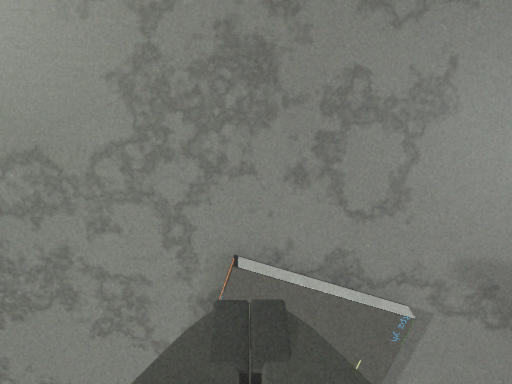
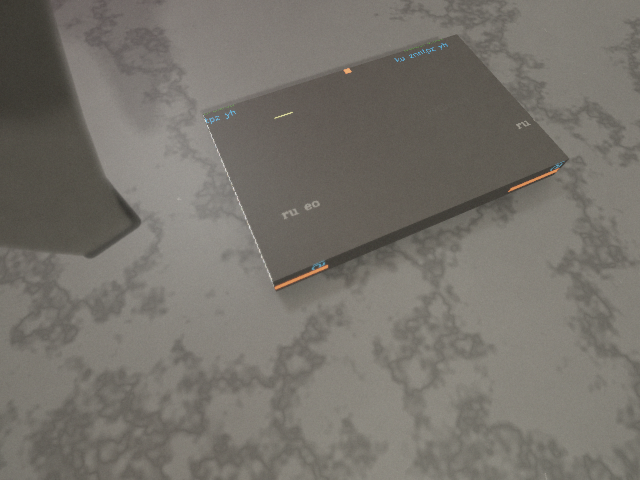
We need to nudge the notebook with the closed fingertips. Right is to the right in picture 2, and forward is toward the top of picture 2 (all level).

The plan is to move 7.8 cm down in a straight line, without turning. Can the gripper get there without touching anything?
Yes.
